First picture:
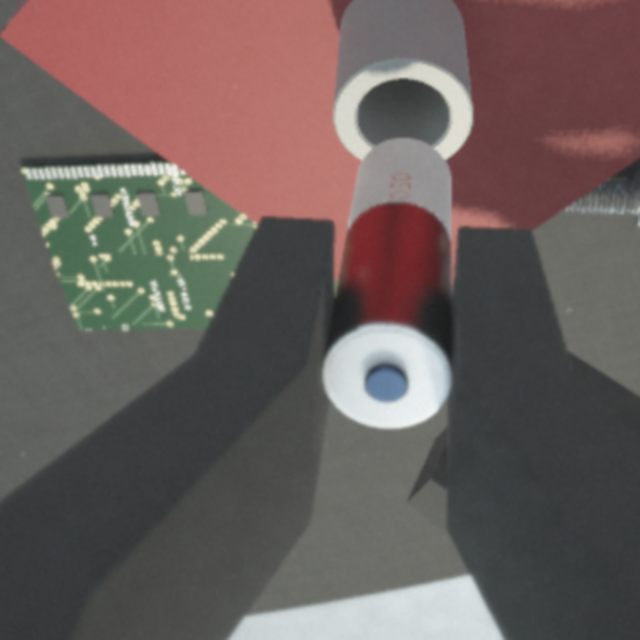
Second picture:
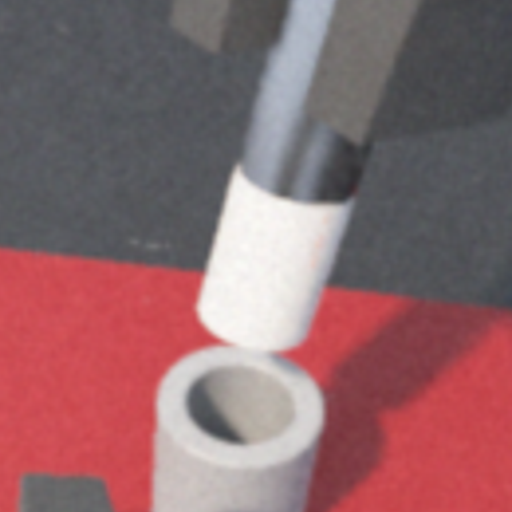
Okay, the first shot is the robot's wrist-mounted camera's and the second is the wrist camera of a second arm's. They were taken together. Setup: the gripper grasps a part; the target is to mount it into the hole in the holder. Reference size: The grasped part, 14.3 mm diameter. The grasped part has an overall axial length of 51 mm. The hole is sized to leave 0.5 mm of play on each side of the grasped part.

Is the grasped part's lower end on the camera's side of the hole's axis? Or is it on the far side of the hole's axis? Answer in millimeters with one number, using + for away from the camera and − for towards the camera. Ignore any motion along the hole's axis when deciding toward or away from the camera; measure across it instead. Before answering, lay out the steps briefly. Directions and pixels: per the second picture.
The second picture: tip at (252, 320), hole at (240, 401)
The first picture: tip at (404, 180), hole at (403, 118)
Let g be the gap along the axis, d the offset away from the second picture's camera, and s the offset to the right in the second picture
s ≈ 0.2 mm
In the second picture it looks 10.9 mm out along the axis: 0.67 g + 0.74 d = 10.9
In the first picture it looks 9.3 mm out along the axis: 0.59 g - 0.57 d - 0.57 s = 9.3
Solving: g = 16.1 mm, d = 0.2 mm
So: 0.2

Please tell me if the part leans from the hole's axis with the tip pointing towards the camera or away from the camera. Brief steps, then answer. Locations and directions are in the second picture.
If it were straight, the part would be seen about 46° from end-on
It's seen about 58° from end-on
Its back end leans 58 - 46 = 12° away from the camera, so its tip points towards the camera
So: Towards

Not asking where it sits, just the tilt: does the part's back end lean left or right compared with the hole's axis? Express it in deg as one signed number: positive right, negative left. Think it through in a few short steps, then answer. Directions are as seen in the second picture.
Tip at (252, 320)
20 mm back along its center line: (294, 184)
If it were straight, that would be at (268, 199)
The difference has a component of 23.7 px right
At about 8.62 px/mm, that's 23.7 / 8.62 = 2.7 mm
Its back end leans asin(2.7 / 20) = 8° that way, so its tip points left
So: 8

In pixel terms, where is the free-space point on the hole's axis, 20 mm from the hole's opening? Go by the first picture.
(404, 197)

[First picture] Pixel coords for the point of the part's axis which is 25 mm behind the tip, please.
(396, 263)

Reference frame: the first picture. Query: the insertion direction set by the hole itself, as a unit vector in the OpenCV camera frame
[-0.03, -0.62, 0.78]

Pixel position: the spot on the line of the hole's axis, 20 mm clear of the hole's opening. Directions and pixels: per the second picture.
(254, 299)

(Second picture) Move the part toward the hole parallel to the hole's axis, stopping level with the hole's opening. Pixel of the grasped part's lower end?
(241, 401)

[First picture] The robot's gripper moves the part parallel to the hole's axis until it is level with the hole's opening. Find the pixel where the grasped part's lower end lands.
(403, 117)
